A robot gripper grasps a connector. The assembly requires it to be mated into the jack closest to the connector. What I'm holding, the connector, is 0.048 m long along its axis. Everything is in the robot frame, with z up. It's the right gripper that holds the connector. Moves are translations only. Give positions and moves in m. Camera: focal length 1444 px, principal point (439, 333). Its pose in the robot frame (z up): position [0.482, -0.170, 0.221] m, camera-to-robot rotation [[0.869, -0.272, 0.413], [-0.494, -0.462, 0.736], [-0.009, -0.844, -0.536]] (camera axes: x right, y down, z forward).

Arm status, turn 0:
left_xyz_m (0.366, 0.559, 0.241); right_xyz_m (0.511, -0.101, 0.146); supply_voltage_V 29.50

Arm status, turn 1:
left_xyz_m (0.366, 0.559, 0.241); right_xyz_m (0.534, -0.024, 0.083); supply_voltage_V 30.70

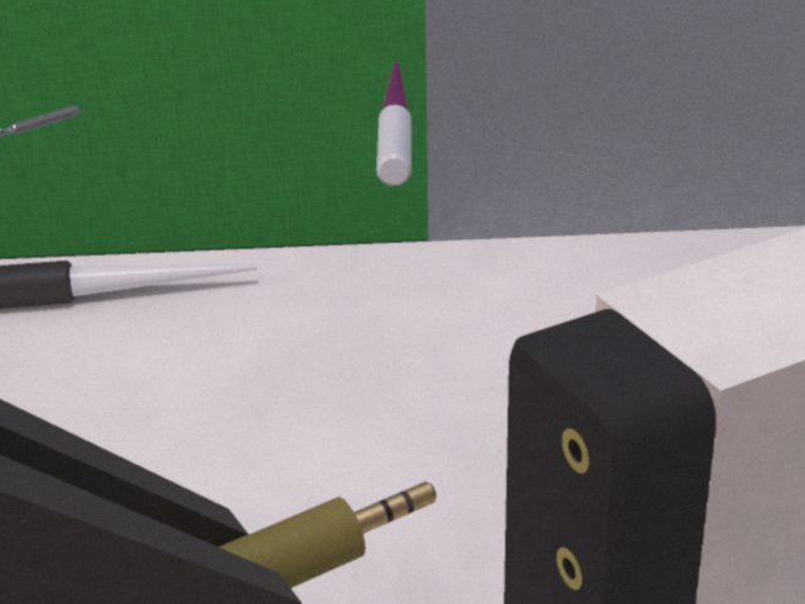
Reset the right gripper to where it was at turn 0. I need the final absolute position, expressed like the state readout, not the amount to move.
(0.511, -0.101, 0.146)

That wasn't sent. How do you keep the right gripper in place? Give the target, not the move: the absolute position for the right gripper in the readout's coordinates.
(0.534, -0.024, 0.083)

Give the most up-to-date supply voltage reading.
30.70 V
